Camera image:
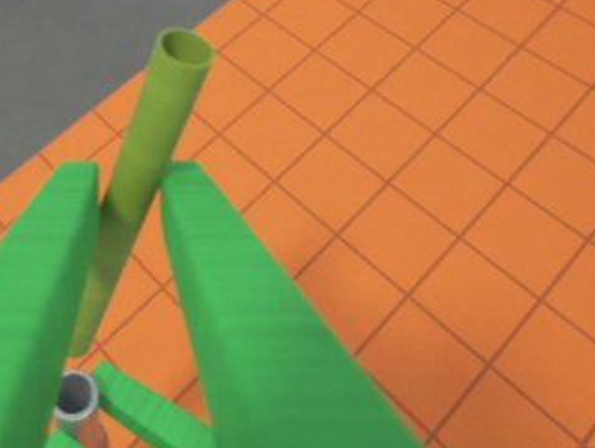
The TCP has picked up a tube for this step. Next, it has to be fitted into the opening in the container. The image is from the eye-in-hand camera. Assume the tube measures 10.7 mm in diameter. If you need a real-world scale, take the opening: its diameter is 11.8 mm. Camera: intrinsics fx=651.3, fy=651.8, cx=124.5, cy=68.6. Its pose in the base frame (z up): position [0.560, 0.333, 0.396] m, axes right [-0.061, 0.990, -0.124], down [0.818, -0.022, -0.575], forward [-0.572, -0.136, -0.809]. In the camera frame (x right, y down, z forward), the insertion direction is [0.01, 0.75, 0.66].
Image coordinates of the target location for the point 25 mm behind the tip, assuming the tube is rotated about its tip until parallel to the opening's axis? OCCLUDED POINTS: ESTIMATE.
(67, 294)

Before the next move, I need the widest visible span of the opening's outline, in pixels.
42

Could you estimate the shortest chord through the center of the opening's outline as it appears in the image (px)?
39

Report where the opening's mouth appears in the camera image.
(72, 393)

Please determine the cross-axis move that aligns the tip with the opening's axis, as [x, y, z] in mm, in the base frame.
[7.1, -0.1, 1.7]

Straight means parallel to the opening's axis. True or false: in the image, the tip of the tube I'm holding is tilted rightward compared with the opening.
False

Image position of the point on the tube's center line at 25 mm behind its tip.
(90, 296)

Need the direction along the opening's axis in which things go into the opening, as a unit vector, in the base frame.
[0.23, -0.10, -0.97]

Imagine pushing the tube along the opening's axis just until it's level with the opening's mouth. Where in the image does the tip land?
(76, 368)

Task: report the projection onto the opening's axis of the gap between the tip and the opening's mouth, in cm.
1.81

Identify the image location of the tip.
(73, 340)

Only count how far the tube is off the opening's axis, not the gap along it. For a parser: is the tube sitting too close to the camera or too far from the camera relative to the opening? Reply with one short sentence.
It is too far from the camera.

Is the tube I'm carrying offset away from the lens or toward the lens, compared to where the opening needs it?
It's offset away from the lens.

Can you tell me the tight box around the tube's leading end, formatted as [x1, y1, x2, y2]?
[54, 322, 91, 359]

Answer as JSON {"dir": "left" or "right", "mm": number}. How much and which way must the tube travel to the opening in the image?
{"dir": "left", "mm": 2.2}

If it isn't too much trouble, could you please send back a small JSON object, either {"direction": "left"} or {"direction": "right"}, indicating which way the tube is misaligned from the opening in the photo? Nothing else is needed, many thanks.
{"direction": "right"}
